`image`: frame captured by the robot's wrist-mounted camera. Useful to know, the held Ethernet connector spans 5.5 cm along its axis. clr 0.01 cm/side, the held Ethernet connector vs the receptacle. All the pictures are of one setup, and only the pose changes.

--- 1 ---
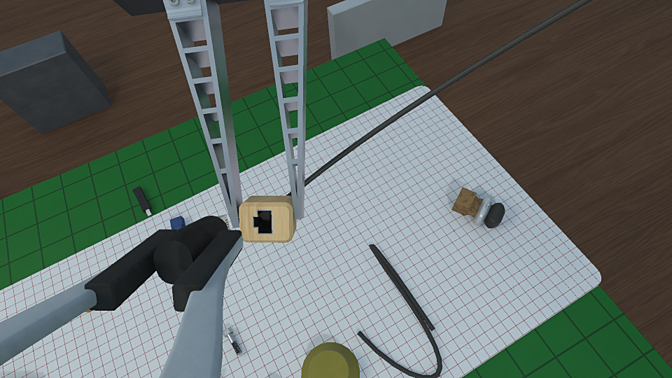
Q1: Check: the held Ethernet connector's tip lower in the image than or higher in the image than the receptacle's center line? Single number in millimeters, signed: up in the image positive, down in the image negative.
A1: 5.3

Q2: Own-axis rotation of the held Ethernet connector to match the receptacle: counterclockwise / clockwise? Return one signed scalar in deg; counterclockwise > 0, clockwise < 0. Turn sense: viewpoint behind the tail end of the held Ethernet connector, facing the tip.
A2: -13

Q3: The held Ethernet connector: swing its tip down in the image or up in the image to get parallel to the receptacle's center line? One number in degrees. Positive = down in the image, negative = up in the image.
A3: -6
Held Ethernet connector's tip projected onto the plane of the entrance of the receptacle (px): (239, 212)

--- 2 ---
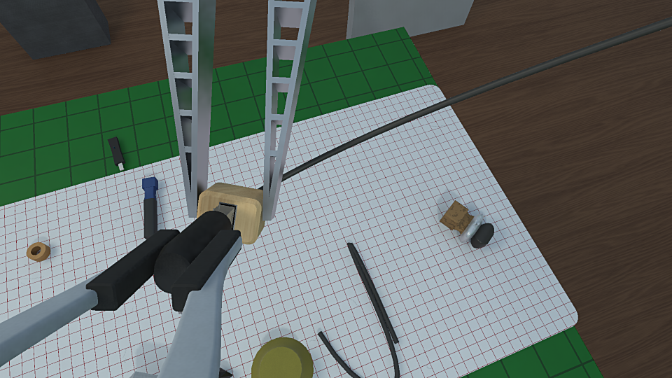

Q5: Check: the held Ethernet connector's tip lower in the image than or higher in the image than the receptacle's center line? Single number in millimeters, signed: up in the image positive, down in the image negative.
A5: 0.0

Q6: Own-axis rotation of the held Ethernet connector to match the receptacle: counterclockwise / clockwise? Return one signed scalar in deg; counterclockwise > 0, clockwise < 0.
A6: 0

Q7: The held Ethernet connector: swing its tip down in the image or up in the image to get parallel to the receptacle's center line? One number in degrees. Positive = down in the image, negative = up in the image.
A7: 0
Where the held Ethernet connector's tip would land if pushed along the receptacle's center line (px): (226, 217)

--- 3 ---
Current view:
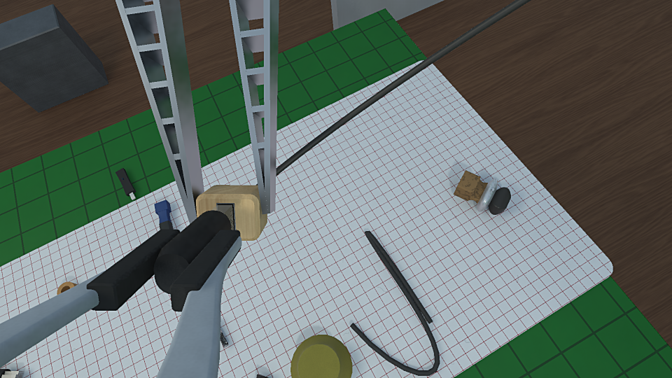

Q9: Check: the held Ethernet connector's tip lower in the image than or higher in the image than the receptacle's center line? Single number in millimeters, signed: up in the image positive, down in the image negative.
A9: 0.0

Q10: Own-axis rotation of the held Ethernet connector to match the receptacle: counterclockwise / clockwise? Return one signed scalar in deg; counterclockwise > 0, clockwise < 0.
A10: 0

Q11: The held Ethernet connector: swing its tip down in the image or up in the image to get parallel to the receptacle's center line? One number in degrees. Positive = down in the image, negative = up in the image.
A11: 0
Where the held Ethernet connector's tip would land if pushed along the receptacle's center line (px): (226, 217)

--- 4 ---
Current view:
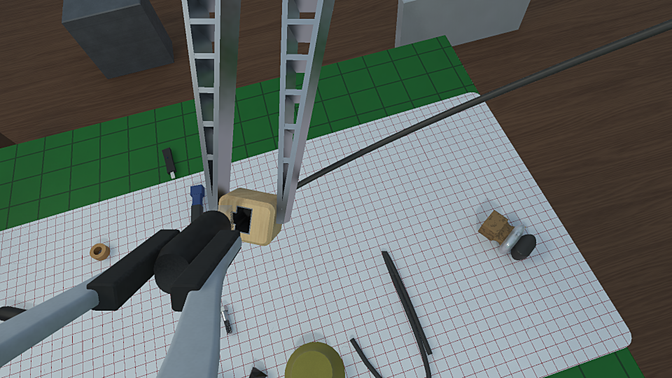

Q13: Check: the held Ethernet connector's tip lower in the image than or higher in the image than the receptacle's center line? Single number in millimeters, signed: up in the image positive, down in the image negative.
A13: 5.1

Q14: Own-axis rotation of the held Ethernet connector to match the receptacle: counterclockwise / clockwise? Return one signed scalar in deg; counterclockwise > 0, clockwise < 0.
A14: -9

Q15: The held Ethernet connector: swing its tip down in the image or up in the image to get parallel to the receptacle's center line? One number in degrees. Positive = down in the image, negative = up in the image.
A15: 2
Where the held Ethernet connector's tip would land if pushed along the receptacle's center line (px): (238, 209)

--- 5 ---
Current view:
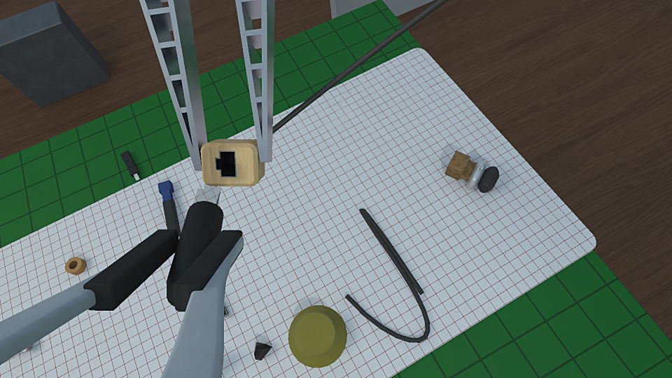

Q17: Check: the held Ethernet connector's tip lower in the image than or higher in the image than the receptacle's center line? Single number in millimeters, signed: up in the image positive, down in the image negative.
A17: -9.0

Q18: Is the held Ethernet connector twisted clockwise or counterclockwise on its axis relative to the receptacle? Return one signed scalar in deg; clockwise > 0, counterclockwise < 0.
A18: 22

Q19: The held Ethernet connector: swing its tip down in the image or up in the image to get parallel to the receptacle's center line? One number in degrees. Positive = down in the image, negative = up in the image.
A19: 19
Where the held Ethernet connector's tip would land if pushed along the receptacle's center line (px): (227, 182)
